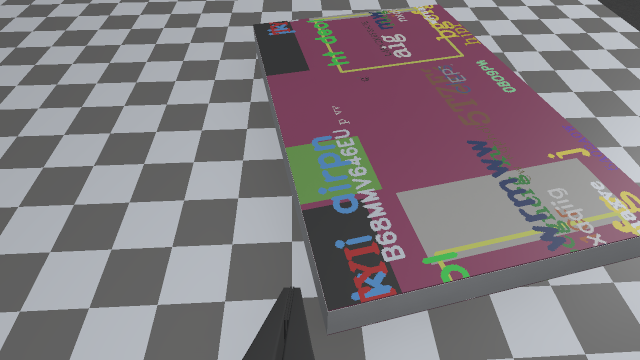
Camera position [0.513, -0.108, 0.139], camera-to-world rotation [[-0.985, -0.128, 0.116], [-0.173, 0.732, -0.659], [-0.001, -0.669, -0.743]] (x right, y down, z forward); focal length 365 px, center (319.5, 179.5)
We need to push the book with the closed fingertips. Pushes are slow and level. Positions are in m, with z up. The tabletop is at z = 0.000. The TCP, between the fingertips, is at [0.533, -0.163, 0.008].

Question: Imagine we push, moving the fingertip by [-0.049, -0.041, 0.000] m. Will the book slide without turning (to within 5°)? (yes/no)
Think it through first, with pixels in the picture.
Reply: The push goes from [292, 301] to [424, 229].
In the picture, it goes mostly right.
The center of mass is at [402, 113]. Projected to the push's height, it's at [401, 117].
The push's line passes below the center of mass.
Pushing right, below the center of mass, turns it counterclockwise.
Answer: no
